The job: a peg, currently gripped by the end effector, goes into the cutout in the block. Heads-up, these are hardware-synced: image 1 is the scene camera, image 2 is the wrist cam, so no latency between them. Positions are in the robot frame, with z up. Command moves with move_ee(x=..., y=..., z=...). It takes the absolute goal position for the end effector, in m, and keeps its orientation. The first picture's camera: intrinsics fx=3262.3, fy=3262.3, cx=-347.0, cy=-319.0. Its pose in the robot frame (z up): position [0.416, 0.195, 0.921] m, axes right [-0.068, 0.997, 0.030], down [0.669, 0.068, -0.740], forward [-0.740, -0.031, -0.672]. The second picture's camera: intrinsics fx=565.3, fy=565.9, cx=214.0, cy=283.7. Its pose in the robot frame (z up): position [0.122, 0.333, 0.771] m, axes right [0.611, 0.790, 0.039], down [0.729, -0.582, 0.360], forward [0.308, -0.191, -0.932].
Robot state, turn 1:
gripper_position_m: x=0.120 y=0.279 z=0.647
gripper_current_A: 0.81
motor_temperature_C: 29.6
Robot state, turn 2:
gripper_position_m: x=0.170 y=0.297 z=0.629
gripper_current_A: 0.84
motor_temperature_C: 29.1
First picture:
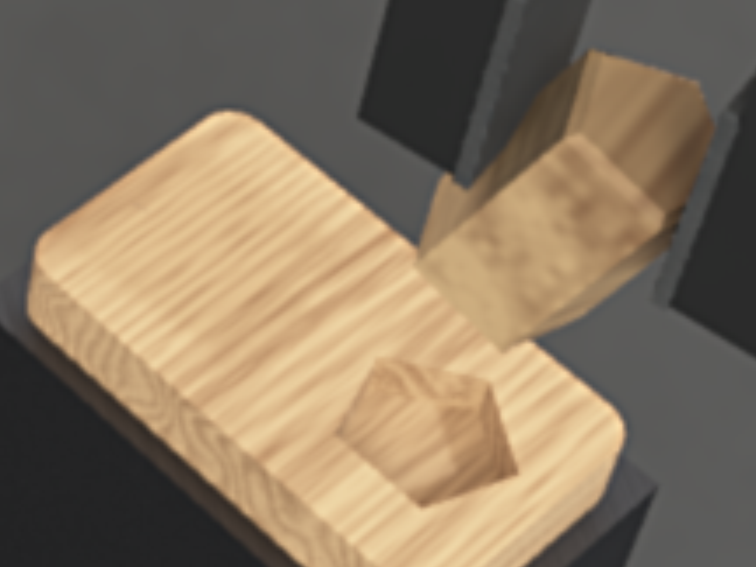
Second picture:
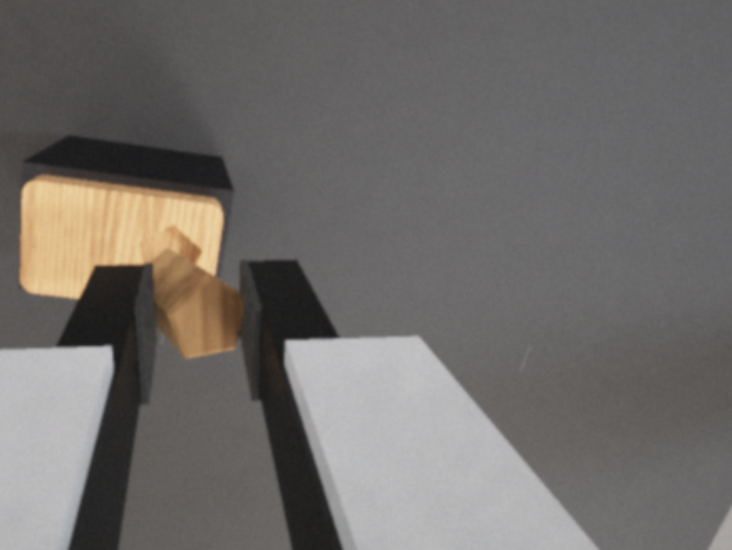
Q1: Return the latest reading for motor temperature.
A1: 29.1 C
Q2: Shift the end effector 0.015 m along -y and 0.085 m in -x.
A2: move_ee(x=0.085, y=0.282, z=0.629)
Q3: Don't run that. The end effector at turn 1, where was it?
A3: x=0.120 y=0.279 z=0.647
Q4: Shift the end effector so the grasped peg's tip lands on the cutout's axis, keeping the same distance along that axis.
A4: move_ee(x=0.171, y=0.295, z=0.629)
